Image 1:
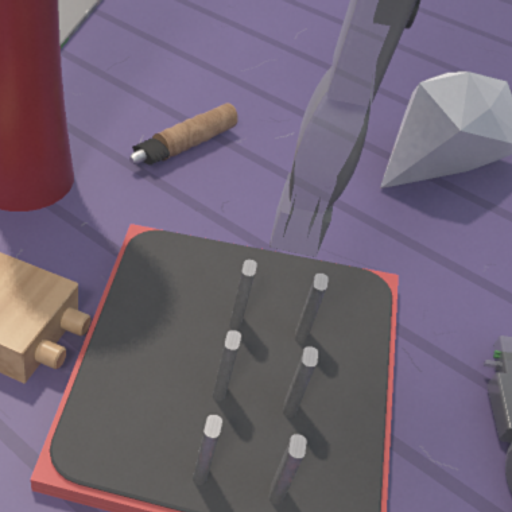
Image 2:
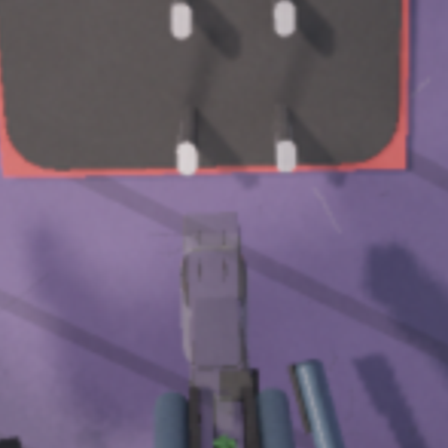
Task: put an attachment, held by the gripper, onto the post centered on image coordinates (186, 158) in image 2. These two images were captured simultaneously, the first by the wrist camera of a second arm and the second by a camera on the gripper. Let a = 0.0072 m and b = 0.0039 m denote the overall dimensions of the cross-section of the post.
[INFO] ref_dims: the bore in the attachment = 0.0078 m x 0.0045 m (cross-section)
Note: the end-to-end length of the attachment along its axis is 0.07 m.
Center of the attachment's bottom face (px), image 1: (295, 232)
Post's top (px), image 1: (213, 426)
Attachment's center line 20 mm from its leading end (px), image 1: (328, 142)
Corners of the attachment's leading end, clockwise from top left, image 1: (276, 208), (322, 218), (316, 258), (268, 248)
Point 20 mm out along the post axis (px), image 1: (225, 377)
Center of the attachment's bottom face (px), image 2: (211, 245)
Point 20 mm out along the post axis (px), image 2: (183, 196)
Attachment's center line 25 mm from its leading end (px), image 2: (215, 320)
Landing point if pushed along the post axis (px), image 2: (214, 123)
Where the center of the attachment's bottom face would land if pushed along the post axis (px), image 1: (242, 407)
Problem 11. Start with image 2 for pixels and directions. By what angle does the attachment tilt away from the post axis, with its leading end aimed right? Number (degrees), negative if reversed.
-2
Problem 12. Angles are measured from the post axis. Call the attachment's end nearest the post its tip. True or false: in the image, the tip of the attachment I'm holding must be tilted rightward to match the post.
True
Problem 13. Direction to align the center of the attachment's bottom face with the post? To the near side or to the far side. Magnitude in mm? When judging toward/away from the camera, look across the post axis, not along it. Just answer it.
Far side, 8.3 mm
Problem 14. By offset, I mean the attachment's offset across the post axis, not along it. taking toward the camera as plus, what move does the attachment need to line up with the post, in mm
-8.3 mm
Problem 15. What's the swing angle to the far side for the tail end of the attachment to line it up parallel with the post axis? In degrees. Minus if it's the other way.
0
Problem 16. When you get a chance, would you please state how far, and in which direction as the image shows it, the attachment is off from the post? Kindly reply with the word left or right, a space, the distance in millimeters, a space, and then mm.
right 5.5 mm
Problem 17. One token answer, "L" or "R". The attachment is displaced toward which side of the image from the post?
R
